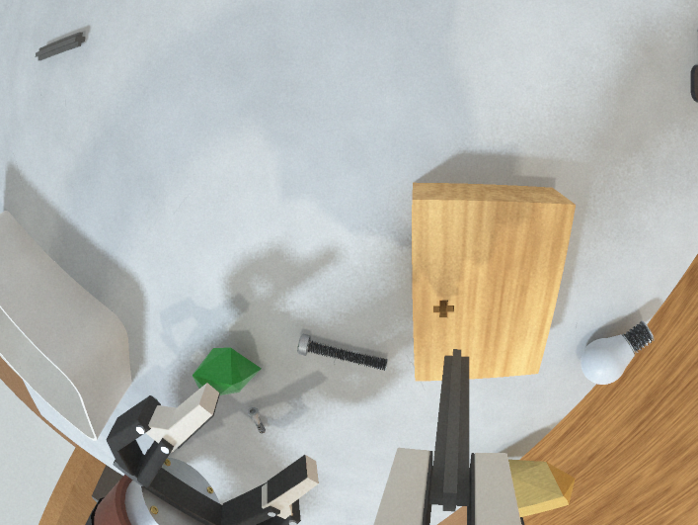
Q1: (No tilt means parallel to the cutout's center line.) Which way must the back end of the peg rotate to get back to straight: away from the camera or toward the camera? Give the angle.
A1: Away from the camera, 9°

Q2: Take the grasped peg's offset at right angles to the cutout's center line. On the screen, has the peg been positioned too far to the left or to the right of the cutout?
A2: It has been positioned too far to the right.

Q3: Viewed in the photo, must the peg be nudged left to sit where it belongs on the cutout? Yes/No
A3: Yes

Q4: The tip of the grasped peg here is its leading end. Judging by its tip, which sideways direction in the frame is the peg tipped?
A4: Right

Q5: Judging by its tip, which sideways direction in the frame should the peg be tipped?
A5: Left

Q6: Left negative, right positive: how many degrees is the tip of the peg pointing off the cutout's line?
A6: 7°

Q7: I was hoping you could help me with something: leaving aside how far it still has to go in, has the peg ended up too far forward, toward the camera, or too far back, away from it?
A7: forward

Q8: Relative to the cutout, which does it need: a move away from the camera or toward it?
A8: away
